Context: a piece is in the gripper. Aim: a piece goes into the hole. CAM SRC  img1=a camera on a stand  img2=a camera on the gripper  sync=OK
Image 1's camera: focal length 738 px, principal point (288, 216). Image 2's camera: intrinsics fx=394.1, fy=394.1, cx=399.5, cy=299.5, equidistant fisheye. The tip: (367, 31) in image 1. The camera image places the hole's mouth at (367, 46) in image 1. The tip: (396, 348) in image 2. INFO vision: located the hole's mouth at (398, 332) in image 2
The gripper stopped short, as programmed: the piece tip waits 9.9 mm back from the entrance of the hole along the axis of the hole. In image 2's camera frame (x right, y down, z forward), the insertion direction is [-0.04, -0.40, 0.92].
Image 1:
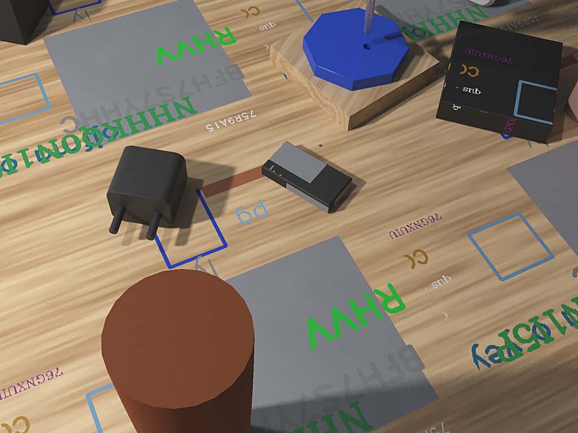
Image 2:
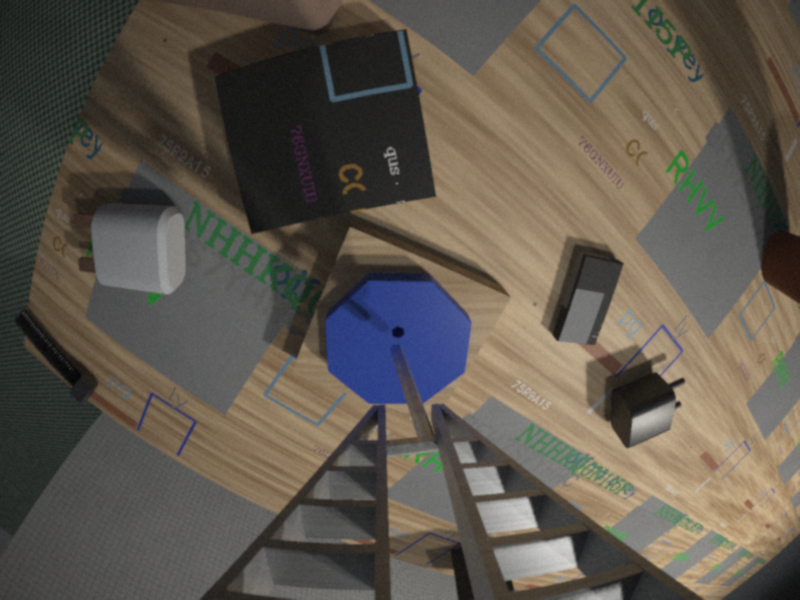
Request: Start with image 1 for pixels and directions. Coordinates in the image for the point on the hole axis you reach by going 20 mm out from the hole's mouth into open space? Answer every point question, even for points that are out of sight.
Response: (371, 20)
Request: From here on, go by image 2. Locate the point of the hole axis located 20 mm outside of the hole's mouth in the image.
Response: (400, 358)
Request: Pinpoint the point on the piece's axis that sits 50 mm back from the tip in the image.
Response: (427, 438)
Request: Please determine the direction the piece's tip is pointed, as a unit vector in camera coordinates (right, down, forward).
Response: [-0.18, -0.39, 0.90]
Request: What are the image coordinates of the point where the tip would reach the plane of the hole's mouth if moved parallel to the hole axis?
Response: (395, 336)
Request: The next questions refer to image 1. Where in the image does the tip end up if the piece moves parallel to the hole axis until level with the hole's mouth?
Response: (365, 44)
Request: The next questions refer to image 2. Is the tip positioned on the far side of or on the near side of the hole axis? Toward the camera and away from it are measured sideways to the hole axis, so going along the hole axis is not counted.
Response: Far side
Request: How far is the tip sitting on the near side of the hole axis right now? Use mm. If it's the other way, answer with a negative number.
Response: -1.7
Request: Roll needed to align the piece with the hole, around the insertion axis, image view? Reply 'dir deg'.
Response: cw 24
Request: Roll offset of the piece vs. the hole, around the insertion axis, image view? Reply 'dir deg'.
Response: ccw 24
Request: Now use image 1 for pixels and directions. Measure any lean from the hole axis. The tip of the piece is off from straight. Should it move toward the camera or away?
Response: toward
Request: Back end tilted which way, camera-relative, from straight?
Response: Toward the camera.
